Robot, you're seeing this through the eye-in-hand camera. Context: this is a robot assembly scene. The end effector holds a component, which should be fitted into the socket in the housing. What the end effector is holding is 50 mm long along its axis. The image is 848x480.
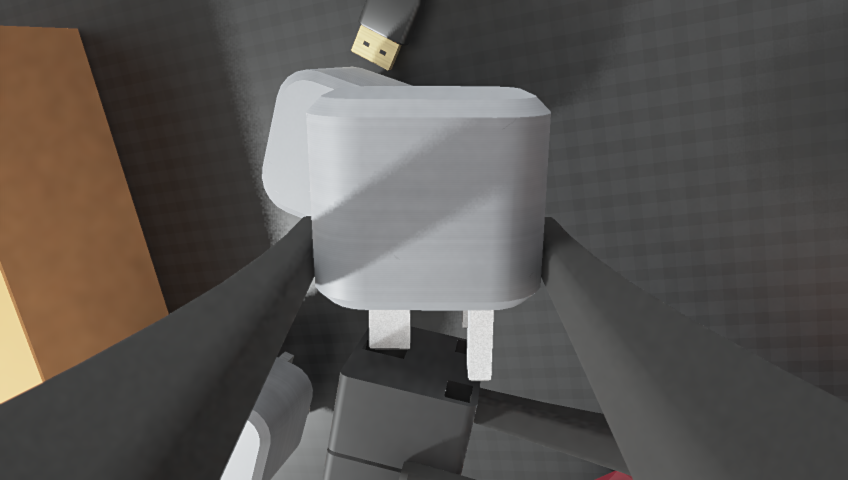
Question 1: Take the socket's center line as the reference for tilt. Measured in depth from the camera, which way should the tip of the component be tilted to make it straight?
Toward the camera
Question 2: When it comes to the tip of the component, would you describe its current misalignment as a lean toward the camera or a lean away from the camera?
Away
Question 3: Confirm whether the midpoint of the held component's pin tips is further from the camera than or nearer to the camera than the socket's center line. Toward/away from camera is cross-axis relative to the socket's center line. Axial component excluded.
Nearer
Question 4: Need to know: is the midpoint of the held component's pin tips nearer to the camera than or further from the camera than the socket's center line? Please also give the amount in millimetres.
Nearer, 4 mm
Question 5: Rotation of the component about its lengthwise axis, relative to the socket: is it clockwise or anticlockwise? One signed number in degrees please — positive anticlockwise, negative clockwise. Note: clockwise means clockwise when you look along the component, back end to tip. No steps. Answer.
8
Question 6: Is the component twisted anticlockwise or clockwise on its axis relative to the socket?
Anticlockwise
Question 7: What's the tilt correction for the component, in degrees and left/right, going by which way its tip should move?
10° left
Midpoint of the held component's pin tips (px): (427, 346)
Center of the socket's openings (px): (419, 357)
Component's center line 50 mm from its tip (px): (428, 92)
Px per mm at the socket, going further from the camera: 2.0
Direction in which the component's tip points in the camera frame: [0.00, 0.96, 0.29]
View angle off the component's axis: 63 degrees
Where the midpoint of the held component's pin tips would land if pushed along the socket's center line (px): (423, 367)
